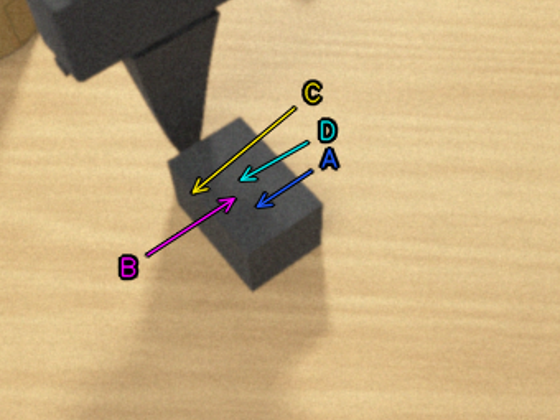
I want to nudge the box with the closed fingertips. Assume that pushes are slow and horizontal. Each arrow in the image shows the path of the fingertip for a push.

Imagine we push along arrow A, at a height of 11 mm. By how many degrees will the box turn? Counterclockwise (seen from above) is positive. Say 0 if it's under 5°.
0
